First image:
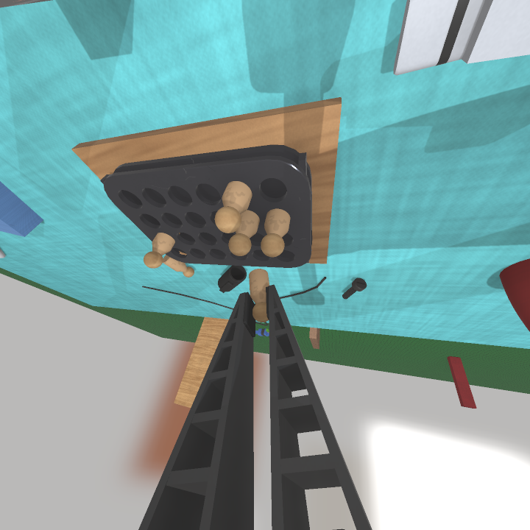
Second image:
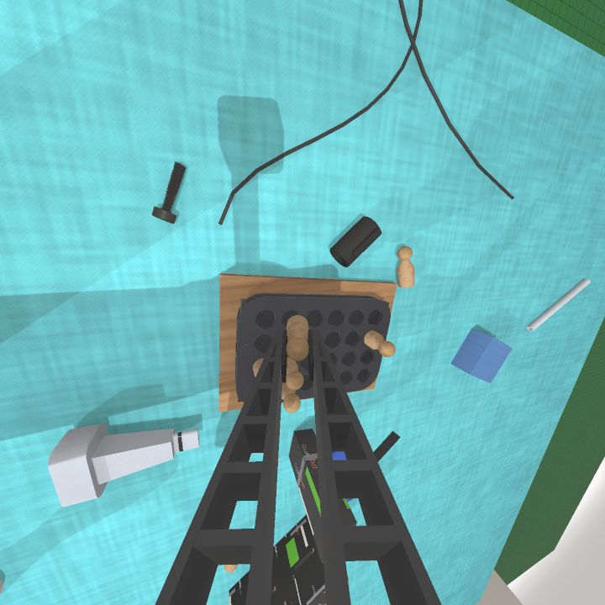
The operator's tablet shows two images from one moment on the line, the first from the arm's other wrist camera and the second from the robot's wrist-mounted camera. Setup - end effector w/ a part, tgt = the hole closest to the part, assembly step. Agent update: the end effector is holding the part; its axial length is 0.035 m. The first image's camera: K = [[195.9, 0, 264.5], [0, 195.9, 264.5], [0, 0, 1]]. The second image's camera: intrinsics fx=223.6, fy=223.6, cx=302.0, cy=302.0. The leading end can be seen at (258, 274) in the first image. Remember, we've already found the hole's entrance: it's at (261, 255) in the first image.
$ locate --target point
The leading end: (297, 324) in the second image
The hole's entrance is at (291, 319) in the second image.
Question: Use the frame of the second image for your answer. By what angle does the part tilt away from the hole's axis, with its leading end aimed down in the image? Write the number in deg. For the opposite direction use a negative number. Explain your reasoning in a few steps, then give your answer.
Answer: Leading end at (297, 324)
30 mm back along its center line: (297, 350)
If it were straight, that would be at (315, 346)
The difference has a component of 2.5 px down in the image
At about 1.76 px/mm, that's 2.5 / 1.76 = 1.4 mm
Its back end leans asin(1.4 / 30) = 3° that way, so its leading end points up in the image
=> -3
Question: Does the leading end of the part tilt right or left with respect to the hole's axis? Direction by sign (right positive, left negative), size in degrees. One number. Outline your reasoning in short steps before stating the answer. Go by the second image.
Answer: Leading end at (297, 324)
30 mm back along its center line: (297, 350)
If it were straight, that would be at (315, 346)
The difference has a component of 17.5 px left
At about 1.87 px/mm, that's 17.5 / 1.87 = 9.4 mm
Its back end leans asin(9.4 / 30) = 18° that way, so its leading end points right
=> +18
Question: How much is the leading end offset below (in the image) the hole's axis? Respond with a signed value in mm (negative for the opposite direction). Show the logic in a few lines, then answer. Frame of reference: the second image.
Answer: Leading end at (297, 324), hole at (291, 319)
Gap along the axis ≈ 14.8 mm
Pushed straight in, it lands at (290, 316)
Its miss has a component of 2.7 px up in the image
Scale that way ≈ 1.35 px/mm
Offset = 2.7 / 1.35 = 2.0 mm
=> -2.0
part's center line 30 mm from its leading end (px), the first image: (262, 313)
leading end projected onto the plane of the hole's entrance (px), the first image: (262, 257)
